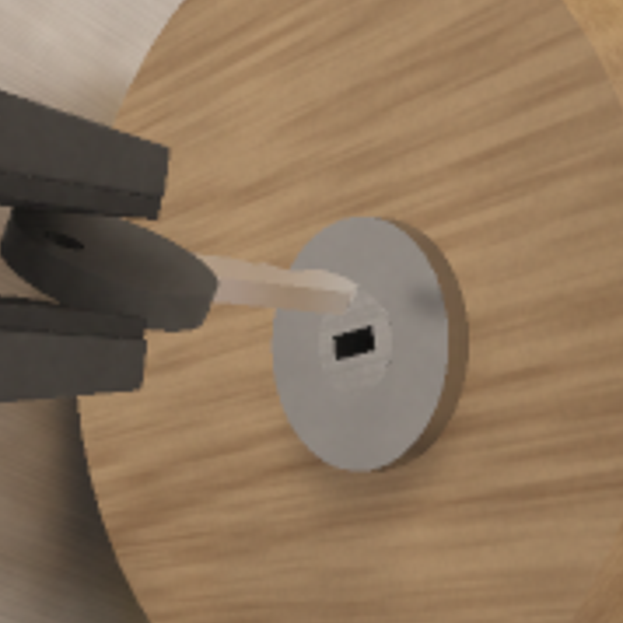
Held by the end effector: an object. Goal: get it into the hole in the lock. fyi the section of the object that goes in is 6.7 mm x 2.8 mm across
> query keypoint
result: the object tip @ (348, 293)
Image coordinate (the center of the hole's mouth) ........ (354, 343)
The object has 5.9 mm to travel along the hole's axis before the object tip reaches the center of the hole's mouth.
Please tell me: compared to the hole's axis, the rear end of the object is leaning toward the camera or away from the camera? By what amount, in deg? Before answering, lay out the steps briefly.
Tip at (348, 293)
30 mm back along its center line: (142, 268)
If it were straight, that would be at (132, 280)
The difference has a component of 9.2 px toward the camera
At about 5.74 px/mm, that's 9.2 / 5.74 = 1.6 mm
Its rear end leans asin(1.6 / 30) = 3° that way, so its tip points away from the camera
Final answer: Toward, 3 deg

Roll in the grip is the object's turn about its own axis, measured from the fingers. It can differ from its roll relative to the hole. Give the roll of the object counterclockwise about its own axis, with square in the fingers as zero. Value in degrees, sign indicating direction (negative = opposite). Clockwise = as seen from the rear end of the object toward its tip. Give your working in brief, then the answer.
Across its tip, its midline runs from (343, 303) to (352, 282)
Square in the fingers, that would run from (346, 305) to (349, 281)
So it's rolled about 22° clockwise
Final answer: -22

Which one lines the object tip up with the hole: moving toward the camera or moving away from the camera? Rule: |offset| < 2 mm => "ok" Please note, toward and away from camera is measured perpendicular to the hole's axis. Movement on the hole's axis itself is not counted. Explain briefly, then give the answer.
Tip at (348, 293), hole at (354, 343)
Gap along the axis ≈ 5.9 mm
Pushed straight in, it lands at (384, 295)
Its miss has a component of 28.4 px toward the camera
Scale that way ≈ 5.9 px/mm
Offset = 28.4 / 5.9 = 4.8 mm
Final answer: Away

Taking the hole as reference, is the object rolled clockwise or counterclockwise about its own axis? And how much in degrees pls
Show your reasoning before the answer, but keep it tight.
Across its tip, its midline runs from (343, 303) to (352, 282)
Matched to the hole, that would run from (349, 304) to (346, 281)
So it's rolled about 39° clockwise
Final answer: Clockwise, 39 deg

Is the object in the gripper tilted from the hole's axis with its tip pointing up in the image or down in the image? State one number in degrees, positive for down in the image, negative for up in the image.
+2

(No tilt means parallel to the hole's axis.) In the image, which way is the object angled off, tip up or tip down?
Tip down
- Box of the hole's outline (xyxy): [333, 324, 375, 361]
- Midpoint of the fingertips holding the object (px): (87, 261)
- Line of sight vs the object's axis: 44 deg
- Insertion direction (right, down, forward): [0.76, 0.04, 0.65]
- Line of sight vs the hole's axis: 46 deg
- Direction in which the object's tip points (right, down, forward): [0.72, 0.07, 0.69]
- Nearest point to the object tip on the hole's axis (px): (317, 342)
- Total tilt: 4 deg
